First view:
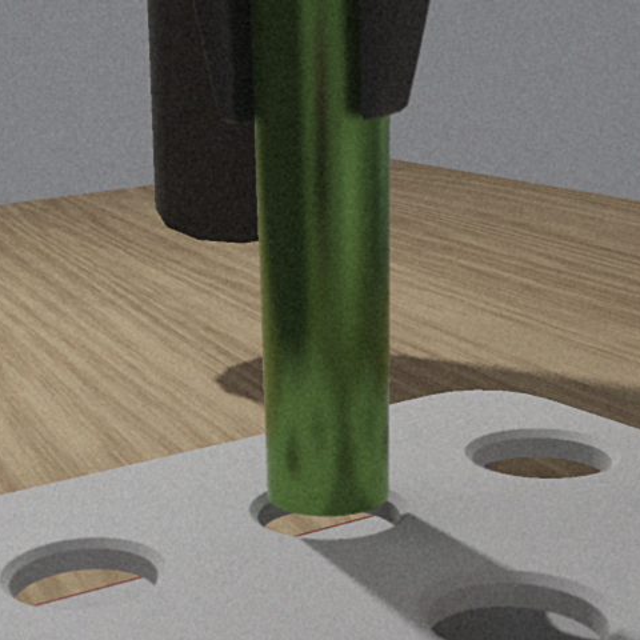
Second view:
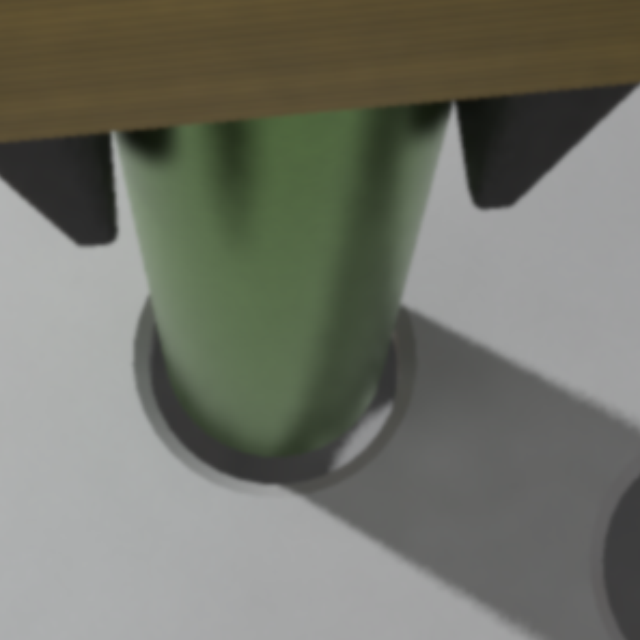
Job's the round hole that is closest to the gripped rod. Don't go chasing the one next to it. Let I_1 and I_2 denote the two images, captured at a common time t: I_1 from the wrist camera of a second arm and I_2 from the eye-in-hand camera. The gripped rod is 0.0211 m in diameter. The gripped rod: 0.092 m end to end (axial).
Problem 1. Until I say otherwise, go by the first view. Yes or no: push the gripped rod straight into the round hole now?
Yes. It's lined up and straight, so slide it straight in.
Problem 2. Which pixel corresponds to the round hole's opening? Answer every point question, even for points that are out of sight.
[327, 507]
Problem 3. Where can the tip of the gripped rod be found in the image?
[327, 493]
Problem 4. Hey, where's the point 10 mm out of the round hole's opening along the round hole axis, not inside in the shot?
[327, 454]
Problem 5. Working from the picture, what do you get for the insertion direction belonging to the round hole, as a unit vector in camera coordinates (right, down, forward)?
[0.09, 0.93, 0.35]
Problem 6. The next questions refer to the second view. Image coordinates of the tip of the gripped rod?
[274, 348]
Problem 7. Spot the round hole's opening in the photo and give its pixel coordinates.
[274, 355]
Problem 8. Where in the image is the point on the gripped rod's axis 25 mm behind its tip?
[275, 273]
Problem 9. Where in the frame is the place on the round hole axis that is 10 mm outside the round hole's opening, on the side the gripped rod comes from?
[274, 328]
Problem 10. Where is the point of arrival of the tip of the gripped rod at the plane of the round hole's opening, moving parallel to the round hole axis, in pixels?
[274, 355]
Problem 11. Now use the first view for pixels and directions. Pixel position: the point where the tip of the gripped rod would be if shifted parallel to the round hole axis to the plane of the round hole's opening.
[327, 507]
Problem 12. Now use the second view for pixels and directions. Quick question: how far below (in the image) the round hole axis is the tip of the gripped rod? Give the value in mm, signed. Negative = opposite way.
0
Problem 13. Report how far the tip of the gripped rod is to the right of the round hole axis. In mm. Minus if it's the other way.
0
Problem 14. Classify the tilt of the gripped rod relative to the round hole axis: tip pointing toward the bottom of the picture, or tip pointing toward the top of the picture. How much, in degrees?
0°
